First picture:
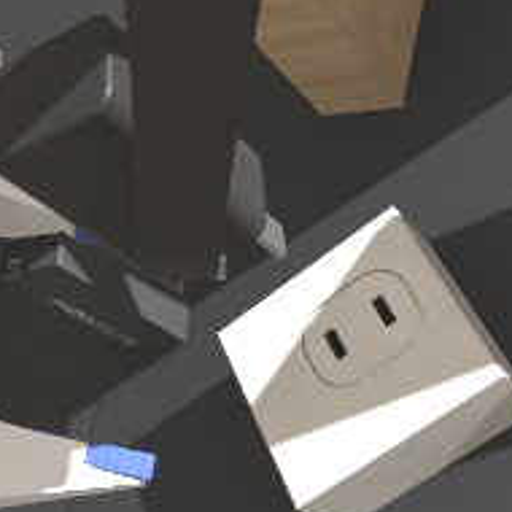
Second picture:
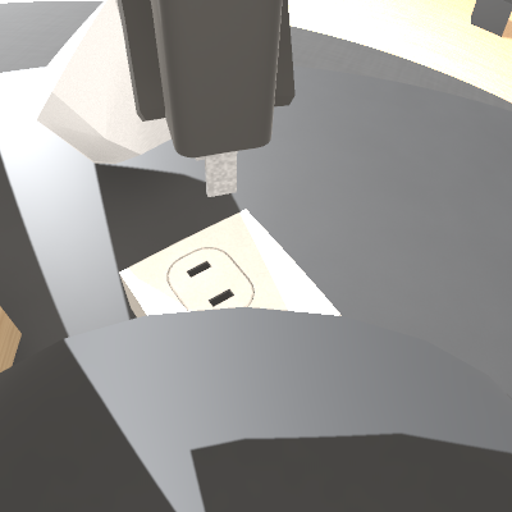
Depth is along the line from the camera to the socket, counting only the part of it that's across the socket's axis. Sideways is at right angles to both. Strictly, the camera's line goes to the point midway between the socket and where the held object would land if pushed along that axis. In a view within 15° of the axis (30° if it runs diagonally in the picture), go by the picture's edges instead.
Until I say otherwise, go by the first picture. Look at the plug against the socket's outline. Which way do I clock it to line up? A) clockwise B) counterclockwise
B
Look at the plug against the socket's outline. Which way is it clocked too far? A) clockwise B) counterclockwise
A
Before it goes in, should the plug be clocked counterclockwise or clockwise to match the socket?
counterclockwise
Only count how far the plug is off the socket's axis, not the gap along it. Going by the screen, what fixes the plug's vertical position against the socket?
Bring it higher
